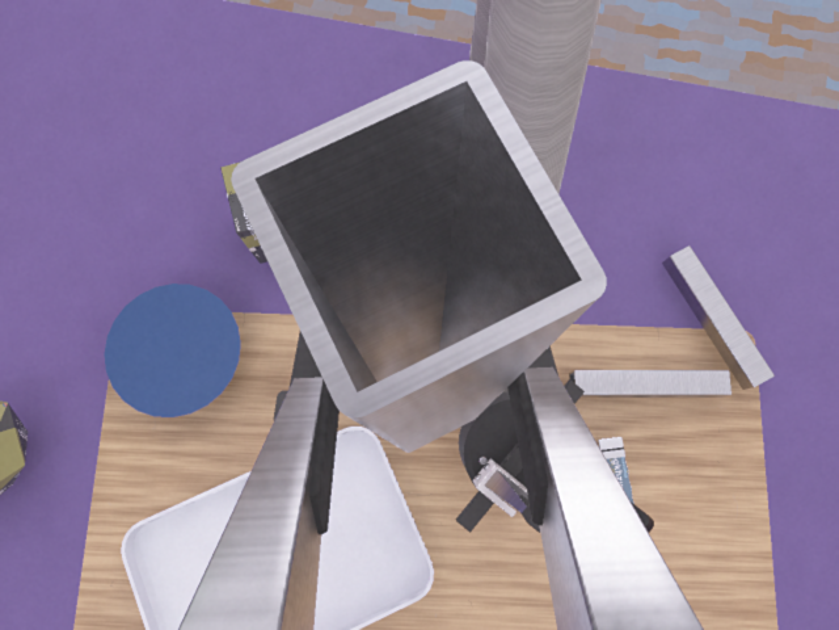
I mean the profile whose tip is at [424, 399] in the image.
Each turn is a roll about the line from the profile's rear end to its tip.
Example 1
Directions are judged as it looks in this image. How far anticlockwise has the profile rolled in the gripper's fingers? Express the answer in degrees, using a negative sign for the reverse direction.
24
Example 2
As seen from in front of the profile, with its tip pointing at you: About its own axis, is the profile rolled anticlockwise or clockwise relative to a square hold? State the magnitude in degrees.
Clockwise, 24 degrees
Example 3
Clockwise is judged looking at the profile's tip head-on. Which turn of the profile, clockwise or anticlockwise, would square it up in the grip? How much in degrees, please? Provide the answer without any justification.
Anticlockwise, 24 degrees
